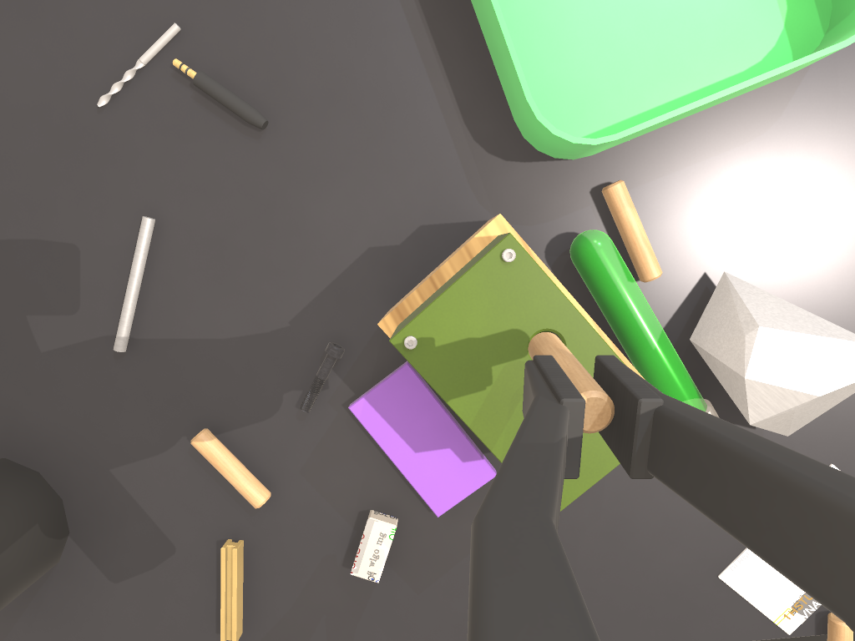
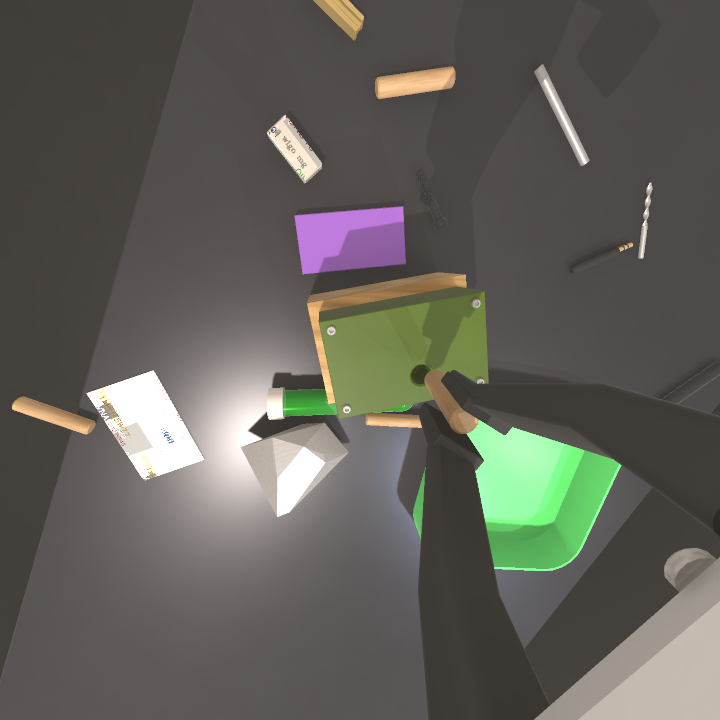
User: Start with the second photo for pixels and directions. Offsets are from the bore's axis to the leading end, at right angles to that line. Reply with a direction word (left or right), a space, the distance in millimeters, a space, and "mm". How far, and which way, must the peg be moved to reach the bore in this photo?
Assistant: left 3.6 mm
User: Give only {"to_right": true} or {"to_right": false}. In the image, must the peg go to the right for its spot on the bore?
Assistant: {"to_right": false}
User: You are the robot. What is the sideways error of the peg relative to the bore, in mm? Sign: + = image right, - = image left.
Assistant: +3.6 mm
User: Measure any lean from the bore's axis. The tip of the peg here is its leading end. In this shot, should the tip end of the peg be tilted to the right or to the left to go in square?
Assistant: It should be tilted to the left.
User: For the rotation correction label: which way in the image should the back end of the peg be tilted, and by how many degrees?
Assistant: Right, 7°
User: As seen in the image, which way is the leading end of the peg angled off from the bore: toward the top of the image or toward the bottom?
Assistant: bottom
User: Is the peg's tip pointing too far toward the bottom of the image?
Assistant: Yes
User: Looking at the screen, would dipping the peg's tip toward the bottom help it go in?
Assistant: No
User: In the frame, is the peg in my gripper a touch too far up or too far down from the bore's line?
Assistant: up
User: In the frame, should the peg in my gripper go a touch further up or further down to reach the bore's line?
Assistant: down
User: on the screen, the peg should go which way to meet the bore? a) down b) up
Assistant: a
